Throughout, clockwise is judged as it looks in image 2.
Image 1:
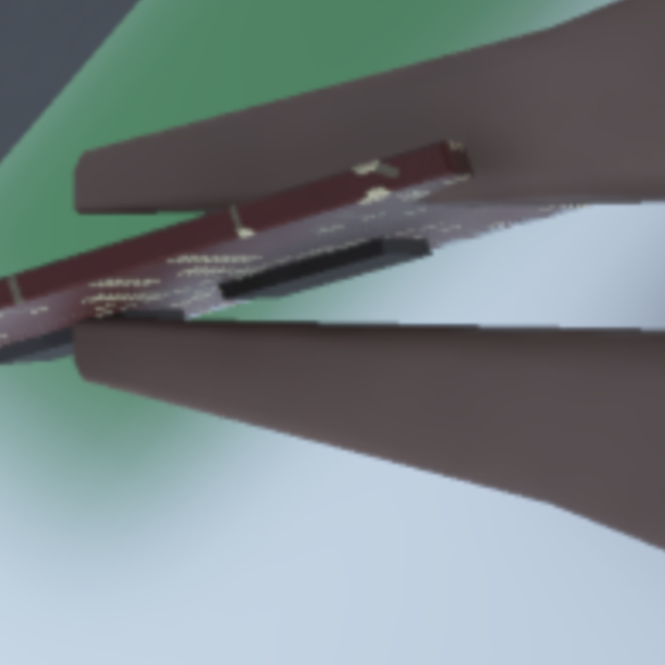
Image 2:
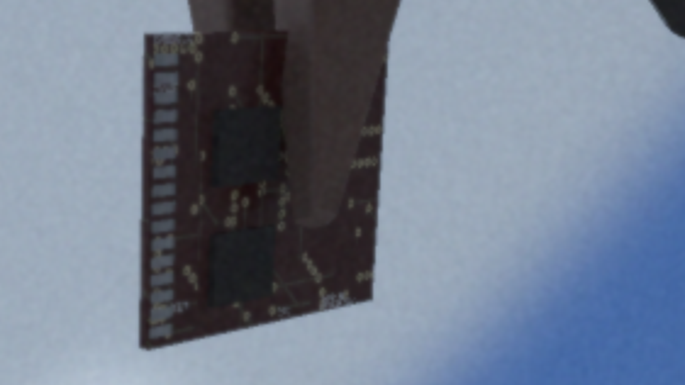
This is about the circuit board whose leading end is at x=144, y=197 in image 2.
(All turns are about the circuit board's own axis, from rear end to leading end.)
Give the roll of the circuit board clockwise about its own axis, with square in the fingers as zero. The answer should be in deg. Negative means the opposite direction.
+17.9
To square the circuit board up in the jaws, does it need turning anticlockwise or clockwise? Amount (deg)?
anticlockwise, 17.9°
